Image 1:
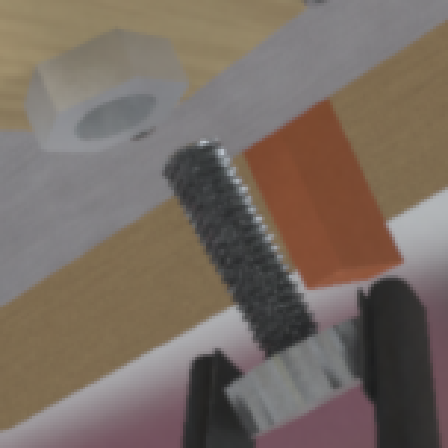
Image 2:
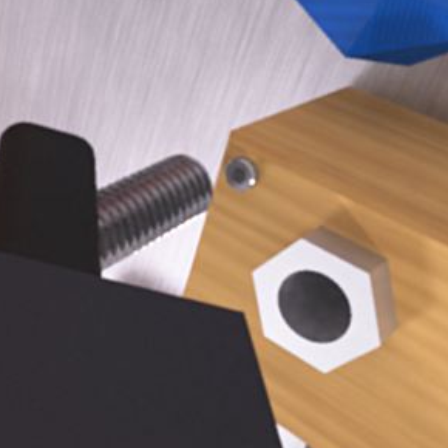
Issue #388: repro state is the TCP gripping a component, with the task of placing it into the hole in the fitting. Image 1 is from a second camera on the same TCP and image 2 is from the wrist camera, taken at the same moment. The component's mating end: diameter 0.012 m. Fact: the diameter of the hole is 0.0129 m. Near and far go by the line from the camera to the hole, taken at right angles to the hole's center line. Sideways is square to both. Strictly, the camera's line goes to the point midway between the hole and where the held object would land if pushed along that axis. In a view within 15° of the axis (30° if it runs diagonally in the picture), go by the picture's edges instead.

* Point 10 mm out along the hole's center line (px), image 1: (144, 179)
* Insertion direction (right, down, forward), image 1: [-0.42, -0.91, 0.02]

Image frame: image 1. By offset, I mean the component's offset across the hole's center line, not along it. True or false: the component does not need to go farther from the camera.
True

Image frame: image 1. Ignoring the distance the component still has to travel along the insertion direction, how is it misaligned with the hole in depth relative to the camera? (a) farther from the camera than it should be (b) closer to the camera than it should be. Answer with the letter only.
a
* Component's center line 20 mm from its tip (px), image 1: (244, 254)
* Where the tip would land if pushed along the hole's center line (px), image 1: (188, 152)
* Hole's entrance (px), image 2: (313, 307)
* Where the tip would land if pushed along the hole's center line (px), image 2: (188, 184)
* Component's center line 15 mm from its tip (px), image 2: (131, 213)
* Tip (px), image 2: (187, 185)

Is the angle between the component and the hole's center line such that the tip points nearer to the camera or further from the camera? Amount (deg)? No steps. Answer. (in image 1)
1.6° further
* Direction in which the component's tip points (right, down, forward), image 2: [0.69, -0.35, 0.63]
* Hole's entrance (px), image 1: (116, 117)
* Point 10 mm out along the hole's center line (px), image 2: (283, 330)
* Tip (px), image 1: (190, 155)

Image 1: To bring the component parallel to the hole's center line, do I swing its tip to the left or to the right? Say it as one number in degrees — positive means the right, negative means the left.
3.7
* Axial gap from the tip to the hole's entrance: 0.5 mm

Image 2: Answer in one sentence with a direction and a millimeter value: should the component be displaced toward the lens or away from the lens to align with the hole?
It should be displaced 8.3 mm toward the lens.
